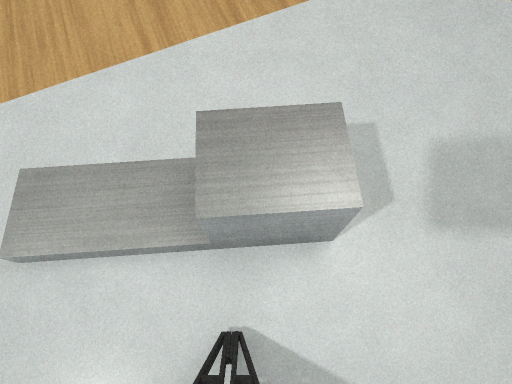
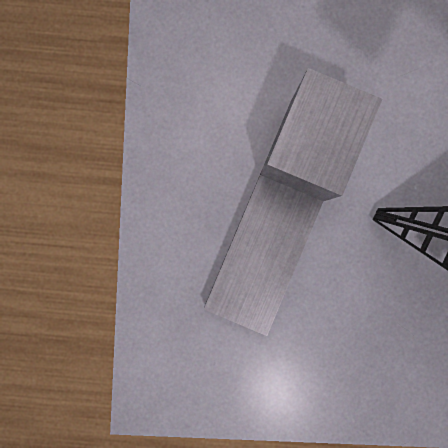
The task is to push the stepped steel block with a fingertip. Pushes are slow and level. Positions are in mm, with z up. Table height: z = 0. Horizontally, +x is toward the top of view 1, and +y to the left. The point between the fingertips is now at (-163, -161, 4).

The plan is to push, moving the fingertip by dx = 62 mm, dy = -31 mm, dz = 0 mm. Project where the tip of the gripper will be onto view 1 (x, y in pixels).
(295, 203)

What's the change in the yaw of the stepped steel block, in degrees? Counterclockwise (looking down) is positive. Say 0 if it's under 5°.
17

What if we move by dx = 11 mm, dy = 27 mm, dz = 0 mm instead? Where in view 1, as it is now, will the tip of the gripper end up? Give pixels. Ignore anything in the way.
(174, 308)
